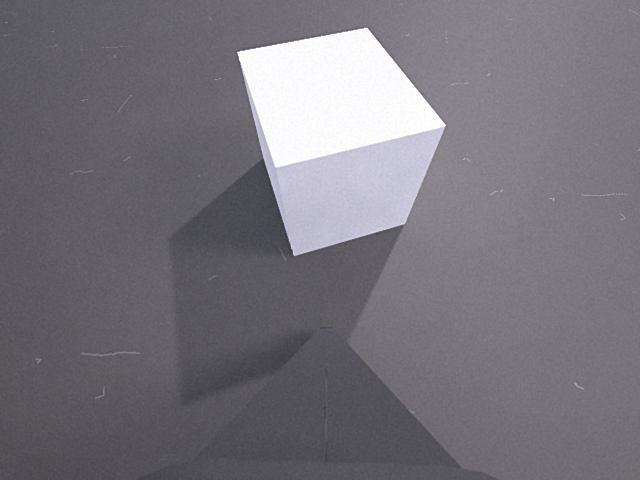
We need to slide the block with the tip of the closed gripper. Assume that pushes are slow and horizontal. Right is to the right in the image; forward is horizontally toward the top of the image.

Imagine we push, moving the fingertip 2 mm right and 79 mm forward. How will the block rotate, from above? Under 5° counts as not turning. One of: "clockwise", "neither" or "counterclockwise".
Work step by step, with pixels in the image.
The push goes from (326, 331) to (328, 190).
In the image, it goes mostly up.
The center of mass is at (329, 146). Projected to the push's height, it's at (328, 181).
The push's line passes through the center of mass.
Pushing up, through the center of mass, slides it with almost no turn.
Answer: neither
